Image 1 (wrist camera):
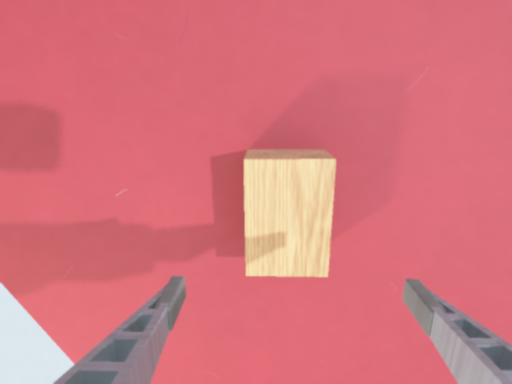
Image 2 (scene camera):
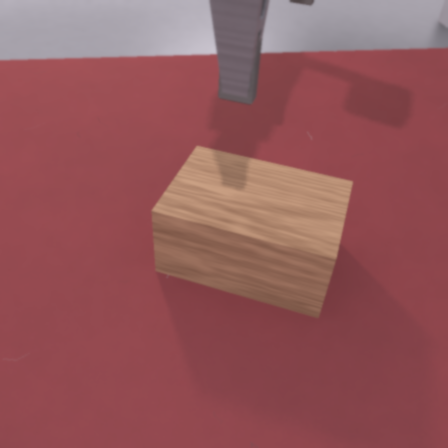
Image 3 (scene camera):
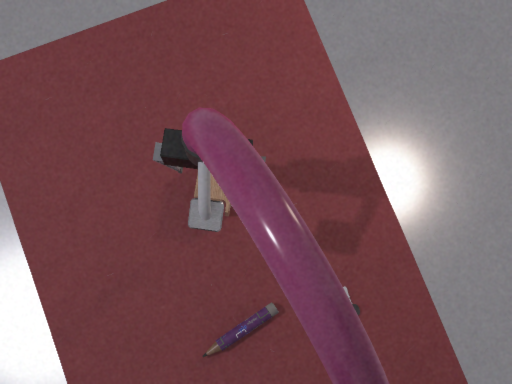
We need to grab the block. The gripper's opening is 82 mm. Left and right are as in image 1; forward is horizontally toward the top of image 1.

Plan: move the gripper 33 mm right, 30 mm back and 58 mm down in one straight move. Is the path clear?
Yes.

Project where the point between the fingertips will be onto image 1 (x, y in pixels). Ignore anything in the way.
(339, 274)

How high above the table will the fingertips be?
41 mm
